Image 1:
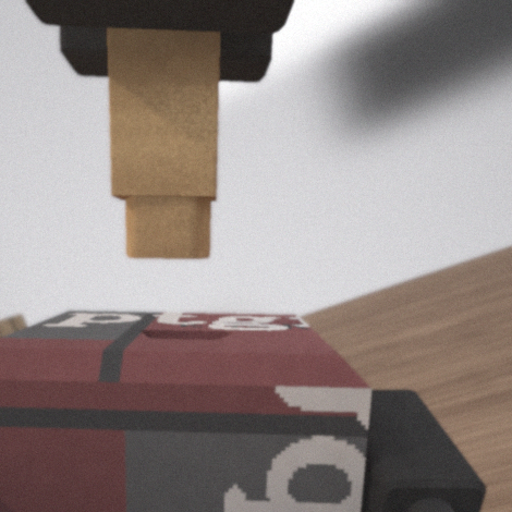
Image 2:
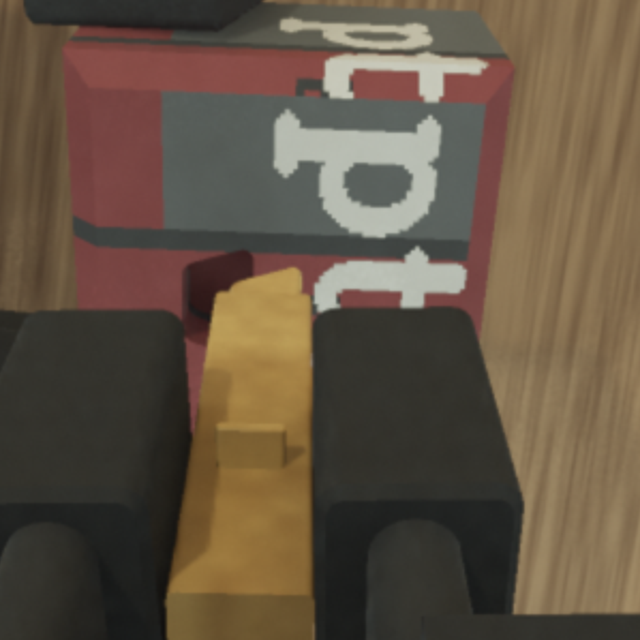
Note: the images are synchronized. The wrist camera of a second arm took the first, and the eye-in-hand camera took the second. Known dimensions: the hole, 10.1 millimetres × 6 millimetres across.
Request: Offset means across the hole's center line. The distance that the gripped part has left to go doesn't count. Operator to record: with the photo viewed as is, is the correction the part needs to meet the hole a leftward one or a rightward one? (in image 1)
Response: Rightward
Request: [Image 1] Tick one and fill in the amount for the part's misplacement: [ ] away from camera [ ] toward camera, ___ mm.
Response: Away from camera, 4.4 mm
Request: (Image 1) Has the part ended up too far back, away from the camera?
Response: Yes
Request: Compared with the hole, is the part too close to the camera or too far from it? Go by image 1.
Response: Too far
